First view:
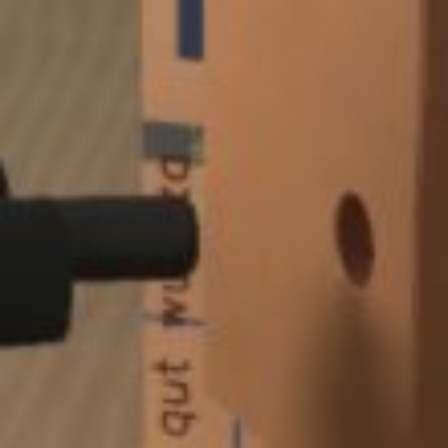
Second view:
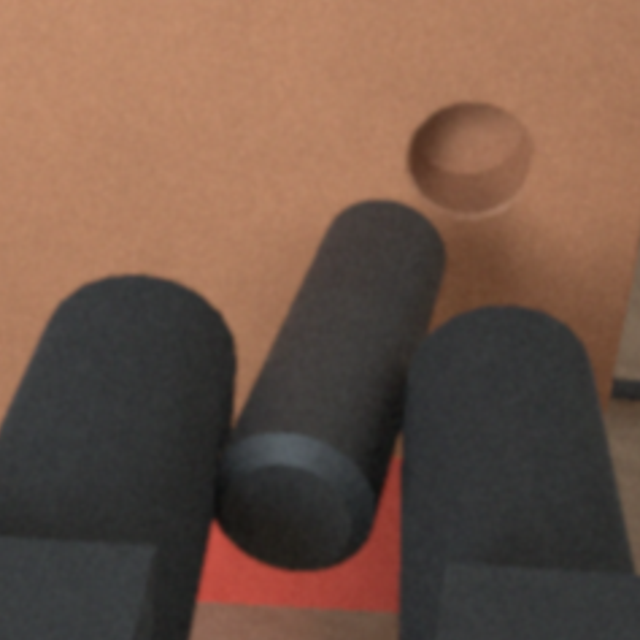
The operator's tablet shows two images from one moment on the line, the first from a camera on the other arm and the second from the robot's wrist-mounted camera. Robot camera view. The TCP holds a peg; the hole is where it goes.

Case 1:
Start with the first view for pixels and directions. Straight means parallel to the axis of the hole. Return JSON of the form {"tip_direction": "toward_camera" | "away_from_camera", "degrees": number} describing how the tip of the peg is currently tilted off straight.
{"tip_direction": "toward_camera", "degrees": 9}
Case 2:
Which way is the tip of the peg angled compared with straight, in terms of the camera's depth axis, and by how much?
Toward the camera, 9°
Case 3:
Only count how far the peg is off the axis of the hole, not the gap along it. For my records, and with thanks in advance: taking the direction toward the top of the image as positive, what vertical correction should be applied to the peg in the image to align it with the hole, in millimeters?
-2.4 mm
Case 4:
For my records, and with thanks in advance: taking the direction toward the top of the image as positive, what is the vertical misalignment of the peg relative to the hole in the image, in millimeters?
+2.4 mm
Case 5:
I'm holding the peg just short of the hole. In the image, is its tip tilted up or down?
Down
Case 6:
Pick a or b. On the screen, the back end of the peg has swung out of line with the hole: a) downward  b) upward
b
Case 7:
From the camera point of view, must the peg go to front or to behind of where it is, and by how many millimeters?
To front, 7.7 mm
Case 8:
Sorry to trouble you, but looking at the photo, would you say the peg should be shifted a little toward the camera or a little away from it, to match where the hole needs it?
toward
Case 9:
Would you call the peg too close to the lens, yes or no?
No
